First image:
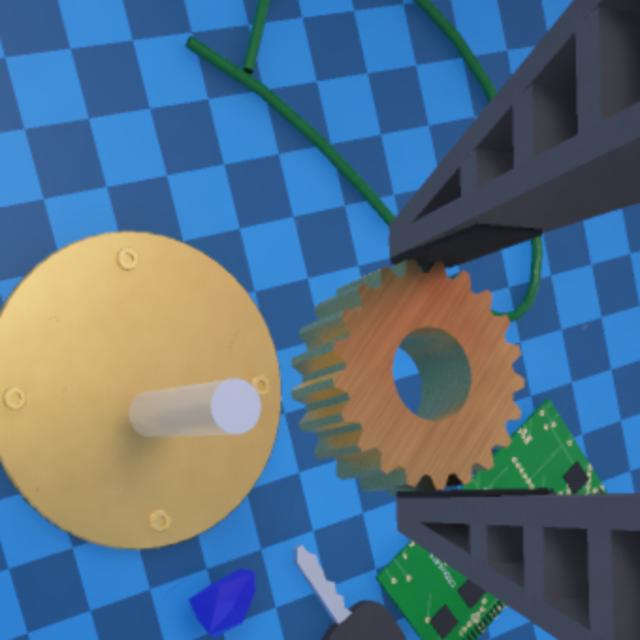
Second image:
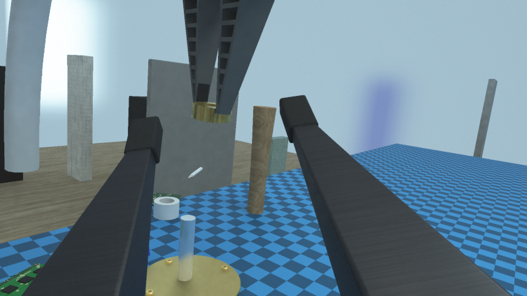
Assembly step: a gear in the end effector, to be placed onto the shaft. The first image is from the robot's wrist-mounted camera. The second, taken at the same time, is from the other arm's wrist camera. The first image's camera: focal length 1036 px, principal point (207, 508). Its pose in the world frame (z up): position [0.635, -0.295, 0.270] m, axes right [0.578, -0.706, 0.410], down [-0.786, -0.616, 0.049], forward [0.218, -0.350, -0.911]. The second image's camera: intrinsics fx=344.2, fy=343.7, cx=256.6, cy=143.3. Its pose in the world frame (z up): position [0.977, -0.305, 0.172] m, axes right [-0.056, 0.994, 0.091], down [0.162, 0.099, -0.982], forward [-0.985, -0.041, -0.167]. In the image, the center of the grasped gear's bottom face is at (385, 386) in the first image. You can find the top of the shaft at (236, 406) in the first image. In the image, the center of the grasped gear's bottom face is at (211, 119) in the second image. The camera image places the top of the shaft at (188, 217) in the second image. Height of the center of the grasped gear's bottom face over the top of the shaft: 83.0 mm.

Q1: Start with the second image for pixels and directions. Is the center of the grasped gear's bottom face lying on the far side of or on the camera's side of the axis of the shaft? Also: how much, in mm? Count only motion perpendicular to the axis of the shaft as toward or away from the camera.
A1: far side, 7.9 mm
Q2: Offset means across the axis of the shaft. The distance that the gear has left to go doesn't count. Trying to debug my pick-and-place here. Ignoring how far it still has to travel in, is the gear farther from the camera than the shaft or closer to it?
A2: Farther
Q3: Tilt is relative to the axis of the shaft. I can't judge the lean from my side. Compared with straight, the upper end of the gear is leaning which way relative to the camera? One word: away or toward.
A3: toward
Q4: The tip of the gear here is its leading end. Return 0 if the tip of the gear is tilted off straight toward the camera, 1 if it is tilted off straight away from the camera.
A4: 1
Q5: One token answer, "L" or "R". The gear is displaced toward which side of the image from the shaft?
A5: R
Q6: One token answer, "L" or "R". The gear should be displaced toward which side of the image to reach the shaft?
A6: L
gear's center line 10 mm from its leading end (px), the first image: (426, 375)
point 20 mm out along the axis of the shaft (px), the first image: (277, 402)
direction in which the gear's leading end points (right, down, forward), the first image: [-0.41, 0.05, 0.91]
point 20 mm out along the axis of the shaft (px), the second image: (189, 194)
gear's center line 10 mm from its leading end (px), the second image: (212, 107)
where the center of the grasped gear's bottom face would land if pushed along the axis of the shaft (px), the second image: (204, 214)
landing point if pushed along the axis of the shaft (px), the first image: (172, 408)
